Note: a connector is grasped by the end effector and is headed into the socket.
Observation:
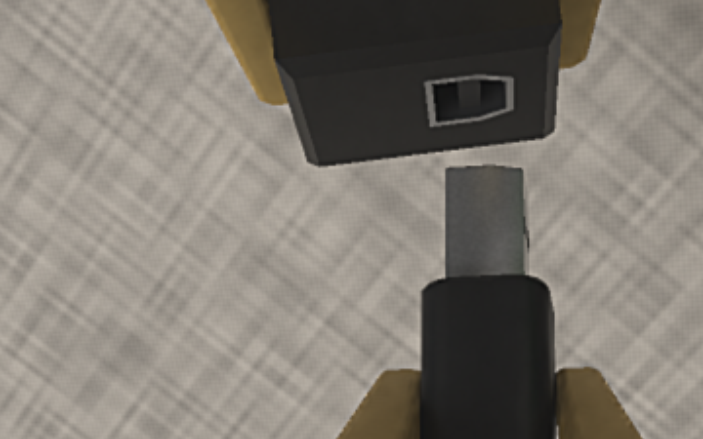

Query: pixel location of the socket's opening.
[470, 99]
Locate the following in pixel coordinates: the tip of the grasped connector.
[488, 181]
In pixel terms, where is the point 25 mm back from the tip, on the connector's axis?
[489, 430]
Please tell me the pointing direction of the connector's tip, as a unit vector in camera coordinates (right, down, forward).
[0.01, -0.96, 0.27]
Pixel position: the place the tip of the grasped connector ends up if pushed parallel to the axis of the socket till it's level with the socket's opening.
[474, 79]
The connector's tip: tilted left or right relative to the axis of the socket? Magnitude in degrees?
Right, 7°
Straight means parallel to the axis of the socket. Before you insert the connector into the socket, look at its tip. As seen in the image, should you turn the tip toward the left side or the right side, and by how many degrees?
The left side, 7 degrees
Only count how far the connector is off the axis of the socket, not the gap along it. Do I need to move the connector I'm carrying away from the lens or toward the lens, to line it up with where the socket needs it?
I need to move it away from the lens.
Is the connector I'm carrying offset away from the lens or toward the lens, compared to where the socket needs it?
It's offset toward the lens.
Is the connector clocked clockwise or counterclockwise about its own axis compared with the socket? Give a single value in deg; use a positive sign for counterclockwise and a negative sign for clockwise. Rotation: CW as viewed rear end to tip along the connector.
5
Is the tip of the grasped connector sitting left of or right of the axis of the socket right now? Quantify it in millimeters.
Right, 0.7 mm
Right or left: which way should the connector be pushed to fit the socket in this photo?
It should be pushed to the left.
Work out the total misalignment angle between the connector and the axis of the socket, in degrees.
7°
